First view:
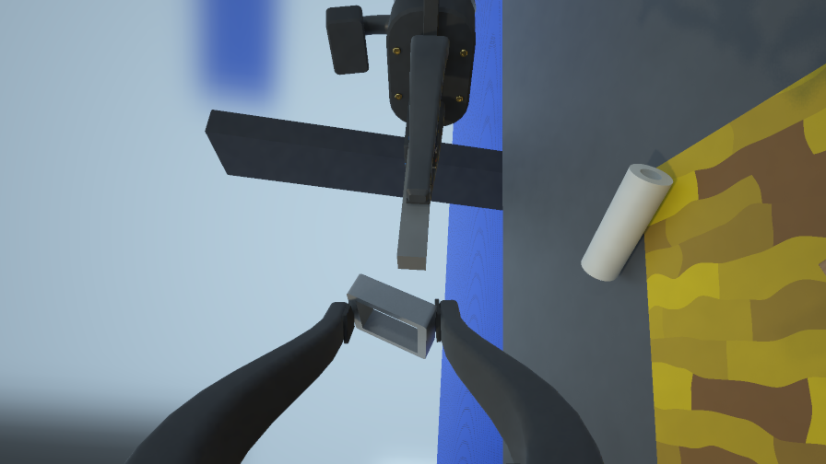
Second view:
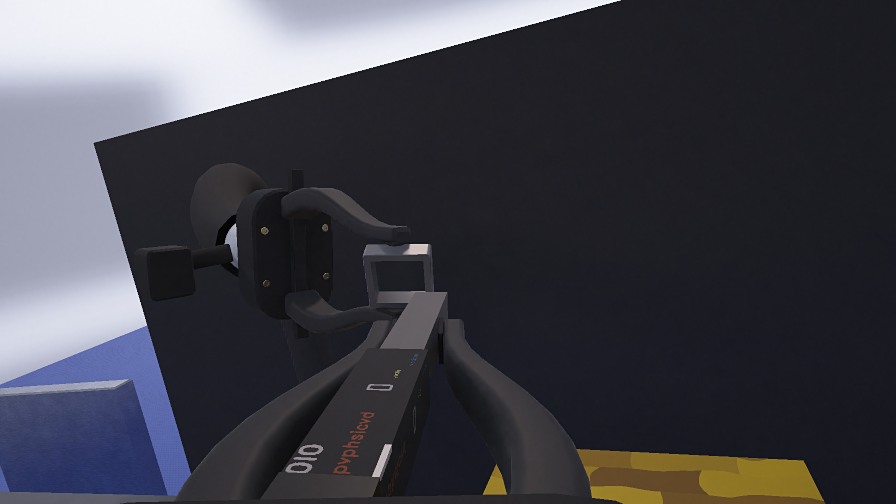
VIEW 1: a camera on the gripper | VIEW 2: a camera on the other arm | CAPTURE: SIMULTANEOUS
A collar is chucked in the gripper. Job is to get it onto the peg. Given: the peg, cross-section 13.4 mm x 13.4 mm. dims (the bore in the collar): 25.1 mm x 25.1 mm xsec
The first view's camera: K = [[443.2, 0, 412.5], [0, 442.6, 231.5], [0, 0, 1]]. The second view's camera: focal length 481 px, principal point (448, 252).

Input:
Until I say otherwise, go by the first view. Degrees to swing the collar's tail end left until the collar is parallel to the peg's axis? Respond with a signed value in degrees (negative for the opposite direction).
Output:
-21.5

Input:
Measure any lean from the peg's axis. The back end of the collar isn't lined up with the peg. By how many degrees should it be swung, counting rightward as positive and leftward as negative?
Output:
+21.5°

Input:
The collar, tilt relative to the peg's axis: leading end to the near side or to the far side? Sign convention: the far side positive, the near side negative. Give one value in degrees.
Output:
2.7

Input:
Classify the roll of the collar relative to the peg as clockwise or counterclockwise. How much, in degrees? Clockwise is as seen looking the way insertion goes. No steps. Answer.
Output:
1.1° counterclockwise

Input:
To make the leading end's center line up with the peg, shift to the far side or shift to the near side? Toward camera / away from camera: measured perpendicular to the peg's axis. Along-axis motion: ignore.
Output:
far side

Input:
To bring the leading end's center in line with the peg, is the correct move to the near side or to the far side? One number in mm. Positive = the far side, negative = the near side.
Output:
20

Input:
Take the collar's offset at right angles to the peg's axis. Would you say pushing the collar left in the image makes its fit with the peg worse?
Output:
Yes

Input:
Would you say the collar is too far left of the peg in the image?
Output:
Yes
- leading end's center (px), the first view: (398, 307)
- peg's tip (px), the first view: (411, 263)
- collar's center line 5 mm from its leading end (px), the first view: (393, 318)
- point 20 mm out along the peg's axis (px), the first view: (408, 303)
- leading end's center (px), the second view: (398, 282)
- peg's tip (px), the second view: (431, 307)
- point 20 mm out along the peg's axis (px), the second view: (438, 293)
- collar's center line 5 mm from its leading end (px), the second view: (400, 276)
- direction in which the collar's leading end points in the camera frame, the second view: [-0.03, 0.54, -0.84]
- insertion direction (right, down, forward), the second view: [-0.11, 0.20, -0.97]
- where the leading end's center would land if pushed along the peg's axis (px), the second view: (383, 301)
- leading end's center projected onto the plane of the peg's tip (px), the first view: (405, 241)

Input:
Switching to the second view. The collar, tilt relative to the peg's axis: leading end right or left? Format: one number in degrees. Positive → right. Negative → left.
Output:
4.4

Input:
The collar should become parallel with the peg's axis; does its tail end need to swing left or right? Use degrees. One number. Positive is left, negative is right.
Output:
-4.4

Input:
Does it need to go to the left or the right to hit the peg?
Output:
right

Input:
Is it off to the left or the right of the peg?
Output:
left
